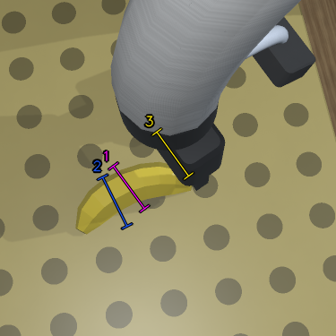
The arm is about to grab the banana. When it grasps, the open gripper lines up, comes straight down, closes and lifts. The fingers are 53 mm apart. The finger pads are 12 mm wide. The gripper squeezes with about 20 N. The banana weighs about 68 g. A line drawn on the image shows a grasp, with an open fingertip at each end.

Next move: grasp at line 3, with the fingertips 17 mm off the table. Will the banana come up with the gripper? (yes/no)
no
